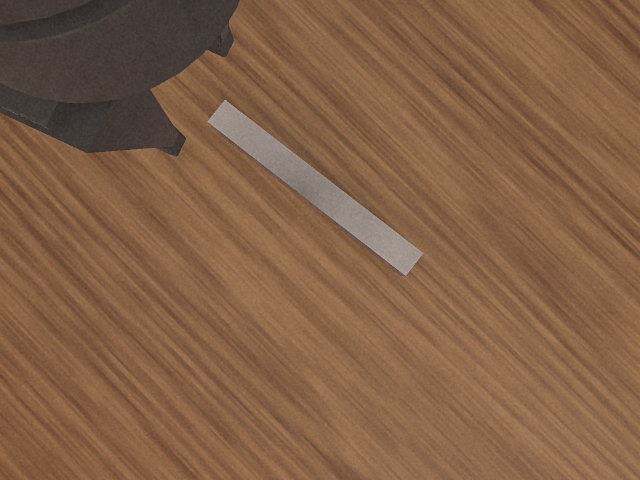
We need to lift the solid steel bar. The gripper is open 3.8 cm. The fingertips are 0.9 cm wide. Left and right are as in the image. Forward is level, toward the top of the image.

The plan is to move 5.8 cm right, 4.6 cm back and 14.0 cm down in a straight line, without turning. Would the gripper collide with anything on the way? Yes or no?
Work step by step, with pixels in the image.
Path of the gripper's tip: [194, 92] to [326, 227]
Height above the table: 18.0 cm to 4.0 cm
Nothing is in the way.
Answer: No
